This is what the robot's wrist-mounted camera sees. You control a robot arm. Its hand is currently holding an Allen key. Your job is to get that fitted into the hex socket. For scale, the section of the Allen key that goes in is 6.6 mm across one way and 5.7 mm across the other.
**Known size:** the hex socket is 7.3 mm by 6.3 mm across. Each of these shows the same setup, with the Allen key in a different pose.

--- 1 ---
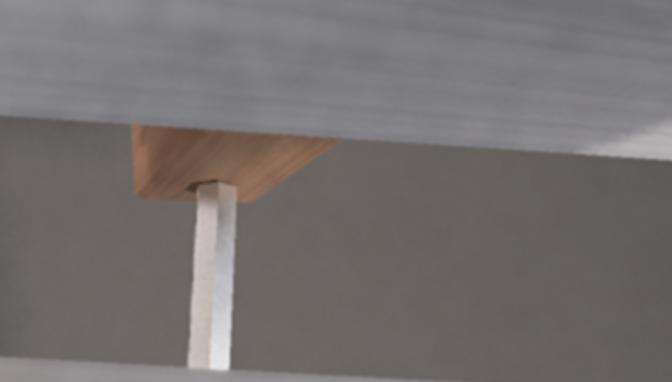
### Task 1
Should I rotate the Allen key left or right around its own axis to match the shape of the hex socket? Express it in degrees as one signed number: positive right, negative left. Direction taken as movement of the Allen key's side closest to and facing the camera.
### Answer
16
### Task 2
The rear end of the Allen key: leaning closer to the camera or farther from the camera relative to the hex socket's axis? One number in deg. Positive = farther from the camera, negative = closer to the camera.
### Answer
-5
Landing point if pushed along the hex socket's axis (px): [216, 184]

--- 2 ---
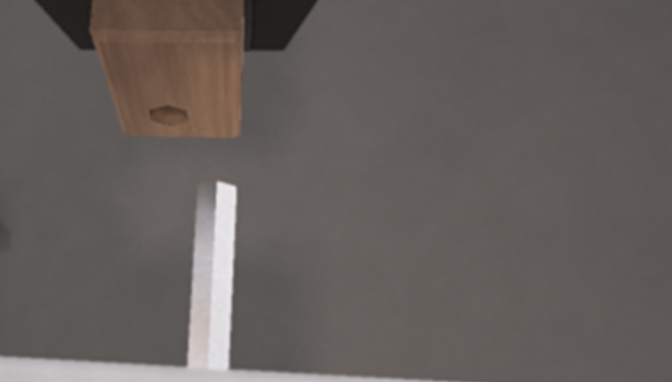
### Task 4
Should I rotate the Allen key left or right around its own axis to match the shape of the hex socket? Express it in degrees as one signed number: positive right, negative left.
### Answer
-3
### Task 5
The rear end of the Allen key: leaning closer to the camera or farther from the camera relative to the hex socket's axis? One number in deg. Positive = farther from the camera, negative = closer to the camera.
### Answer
0
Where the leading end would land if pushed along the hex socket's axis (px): [221, 97]

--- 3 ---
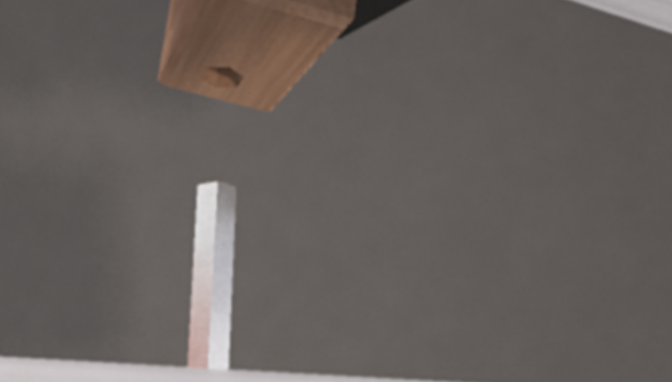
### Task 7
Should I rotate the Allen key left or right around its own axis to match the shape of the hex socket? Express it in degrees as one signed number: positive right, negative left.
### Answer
15
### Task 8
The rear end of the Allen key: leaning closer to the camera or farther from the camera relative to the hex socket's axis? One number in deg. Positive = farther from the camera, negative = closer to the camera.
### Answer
-3
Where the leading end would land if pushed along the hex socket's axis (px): [234, 69]

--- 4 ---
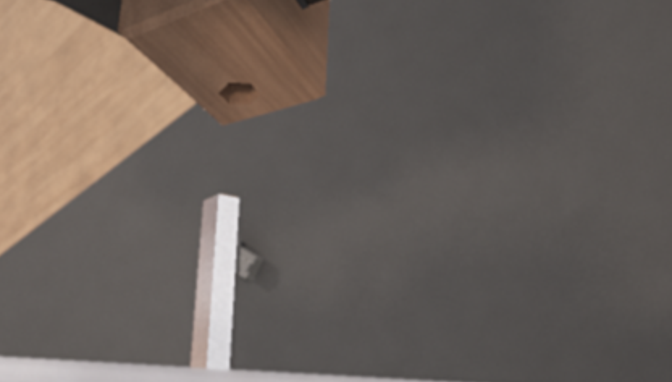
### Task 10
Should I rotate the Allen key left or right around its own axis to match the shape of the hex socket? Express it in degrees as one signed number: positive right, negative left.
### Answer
-19
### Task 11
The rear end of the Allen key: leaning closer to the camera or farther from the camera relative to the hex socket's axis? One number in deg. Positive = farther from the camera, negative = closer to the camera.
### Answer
-6
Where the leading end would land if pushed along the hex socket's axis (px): [233, 87]

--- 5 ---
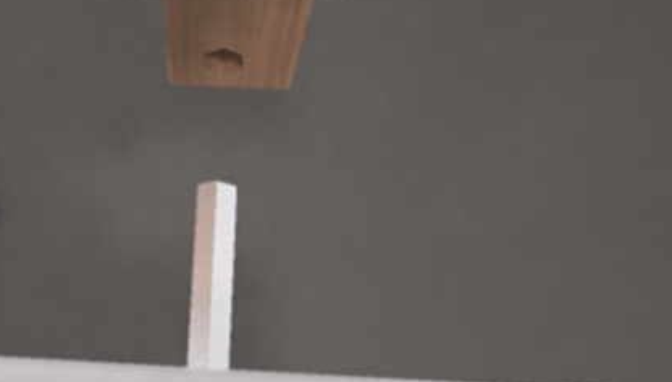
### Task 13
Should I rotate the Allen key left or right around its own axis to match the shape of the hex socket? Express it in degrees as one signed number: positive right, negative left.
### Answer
0
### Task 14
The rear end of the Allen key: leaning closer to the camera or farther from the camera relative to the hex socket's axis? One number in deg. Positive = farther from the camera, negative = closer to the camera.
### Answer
0
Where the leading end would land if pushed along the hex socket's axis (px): [223, 61]

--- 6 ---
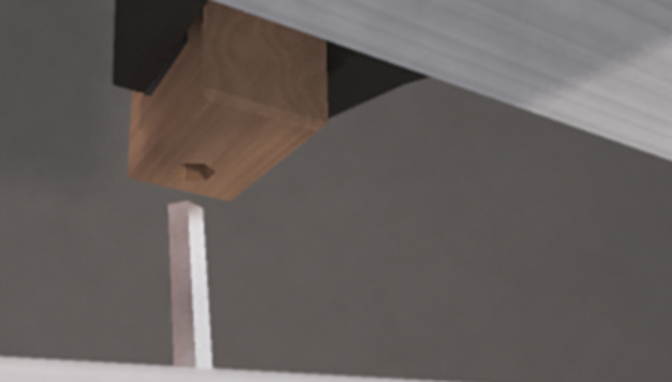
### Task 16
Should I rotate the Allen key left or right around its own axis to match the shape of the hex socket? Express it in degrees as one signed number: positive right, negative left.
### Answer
10
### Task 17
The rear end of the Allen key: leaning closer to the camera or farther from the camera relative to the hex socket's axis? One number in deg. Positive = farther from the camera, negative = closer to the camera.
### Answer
-9
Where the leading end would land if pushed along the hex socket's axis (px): [184, 167]

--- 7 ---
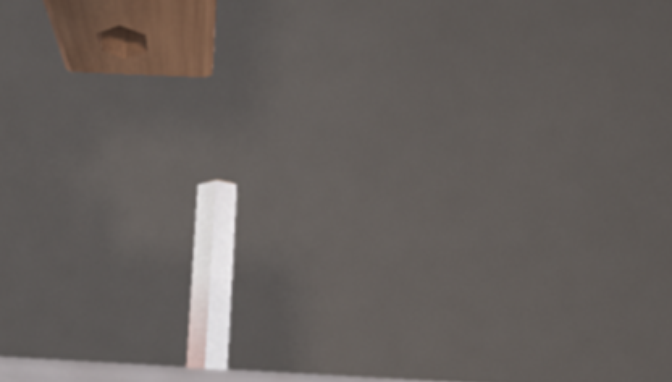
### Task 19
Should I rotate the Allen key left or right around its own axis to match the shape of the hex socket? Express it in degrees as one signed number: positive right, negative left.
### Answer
8
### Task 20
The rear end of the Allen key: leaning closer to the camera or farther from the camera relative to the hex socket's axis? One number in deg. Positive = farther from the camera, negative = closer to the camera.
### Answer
1
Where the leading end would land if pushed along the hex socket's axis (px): [222, 115]

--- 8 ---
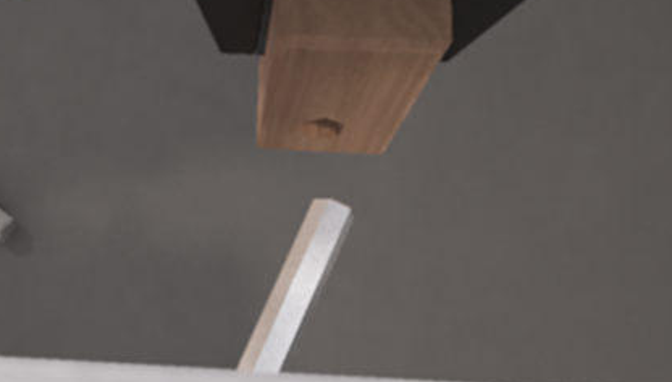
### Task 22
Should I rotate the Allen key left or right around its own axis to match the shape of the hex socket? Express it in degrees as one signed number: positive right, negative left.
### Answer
21
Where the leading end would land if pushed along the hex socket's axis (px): [335, 130]
